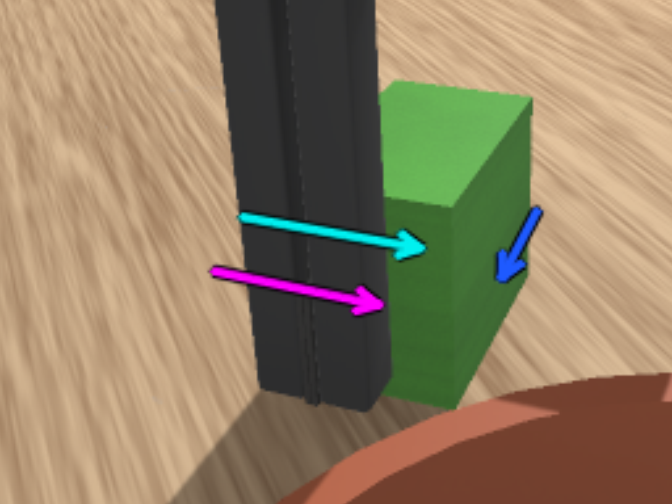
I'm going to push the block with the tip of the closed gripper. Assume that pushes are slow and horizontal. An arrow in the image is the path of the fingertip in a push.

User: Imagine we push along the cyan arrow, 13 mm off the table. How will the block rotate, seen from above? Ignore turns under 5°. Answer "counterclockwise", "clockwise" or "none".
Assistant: clockwise

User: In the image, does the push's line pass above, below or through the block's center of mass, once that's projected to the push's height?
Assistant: Above it

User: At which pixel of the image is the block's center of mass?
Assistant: [422, 233]
